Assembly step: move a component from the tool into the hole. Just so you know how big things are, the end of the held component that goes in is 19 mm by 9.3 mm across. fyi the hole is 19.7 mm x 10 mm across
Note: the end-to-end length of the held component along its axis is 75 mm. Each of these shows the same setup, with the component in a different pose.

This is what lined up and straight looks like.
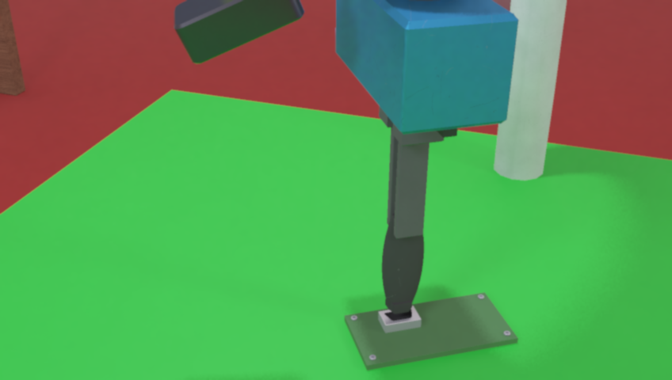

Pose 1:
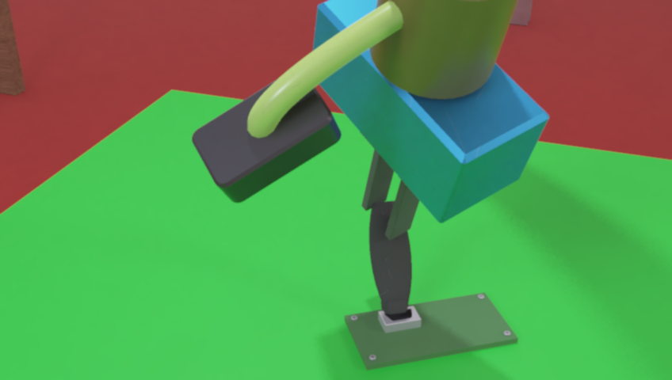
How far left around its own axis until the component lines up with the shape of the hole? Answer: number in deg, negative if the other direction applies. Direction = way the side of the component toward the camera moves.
-3.1

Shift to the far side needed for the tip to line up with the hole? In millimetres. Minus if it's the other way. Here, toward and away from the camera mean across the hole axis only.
0.3

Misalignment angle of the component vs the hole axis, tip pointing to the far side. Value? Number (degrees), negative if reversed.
-30.1
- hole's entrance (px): (399, 315)

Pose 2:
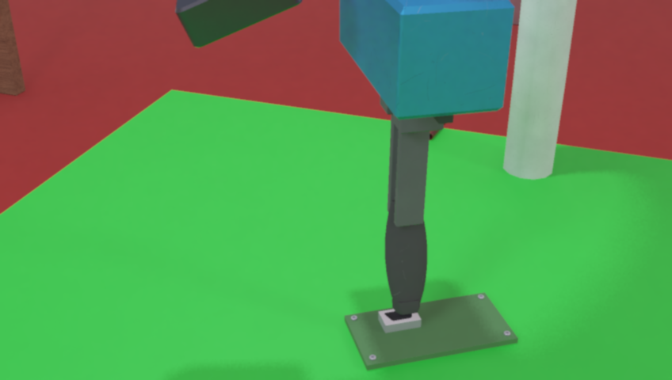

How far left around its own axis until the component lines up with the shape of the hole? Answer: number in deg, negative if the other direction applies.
-2.1

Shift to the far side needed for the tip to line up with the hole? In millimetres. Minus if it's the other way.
11.9

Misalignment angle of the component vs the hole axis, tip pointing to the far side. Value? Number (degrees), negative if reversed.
-16.5
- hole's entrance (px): (399, 315)

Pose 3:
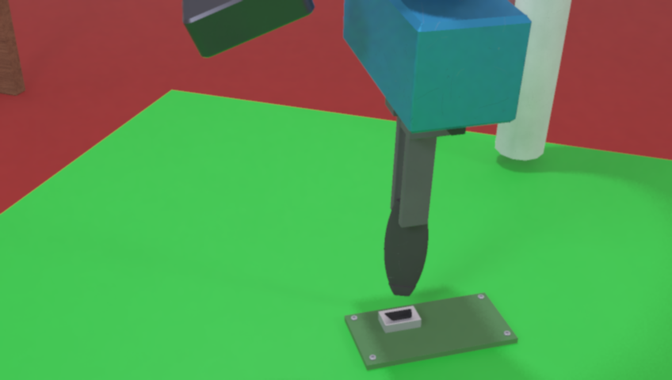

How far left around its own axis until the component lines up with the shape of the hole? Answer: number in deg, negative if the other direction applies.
-21.7

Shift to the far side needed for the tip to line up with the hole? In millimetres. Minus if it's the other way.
-11.7

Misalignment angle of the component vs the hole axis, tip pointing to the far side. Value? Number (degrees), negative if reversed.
4.1
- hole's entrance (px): (399, 315)

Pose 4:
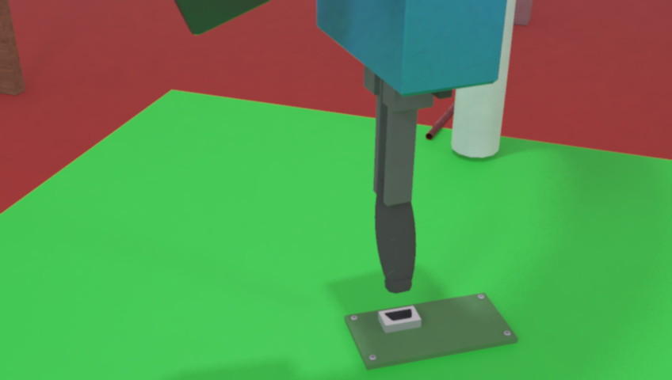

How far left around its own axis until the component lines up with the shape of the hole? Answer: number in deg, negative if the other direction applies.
6.7

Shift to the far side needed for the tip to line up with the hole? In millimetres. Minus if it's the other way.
0.1

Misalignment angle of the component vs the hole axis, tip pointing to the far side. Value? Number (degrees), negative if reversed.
-18.8
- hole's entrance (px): (399, 315)

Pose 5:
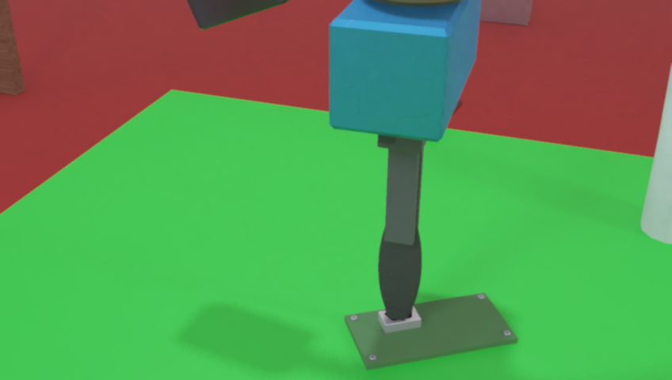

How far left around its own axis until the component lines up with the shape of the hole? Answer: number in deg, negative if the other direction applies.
-31.8

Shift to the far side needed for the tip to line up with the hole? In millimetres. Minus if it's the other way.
4.4

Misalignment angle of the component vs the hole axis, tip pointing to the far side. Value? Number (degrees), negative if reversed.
0.0
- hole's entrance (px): (399, 315)

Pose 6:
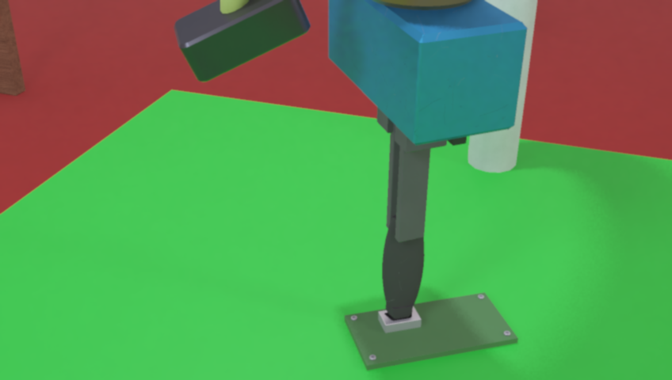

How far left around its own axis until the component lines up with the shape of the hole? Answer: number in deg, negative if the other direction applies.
-0.9

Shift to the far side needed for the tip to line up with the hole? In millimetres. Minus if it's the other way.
2.0

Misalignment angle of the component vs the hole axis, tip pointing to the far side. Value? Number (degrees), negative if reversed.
-2.7
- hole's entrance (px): (399, 315)

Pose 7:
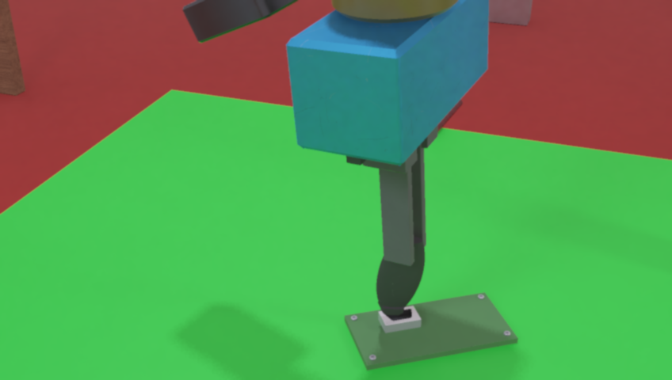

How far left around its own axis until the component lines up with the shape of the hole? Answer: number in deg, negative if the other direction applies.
-13.6

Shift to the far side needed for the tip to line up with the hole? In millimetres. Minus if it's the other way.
3.7

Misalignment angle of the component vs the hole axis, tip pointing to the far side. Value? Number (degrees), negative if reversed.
18.1
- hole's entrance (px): (399, 315)
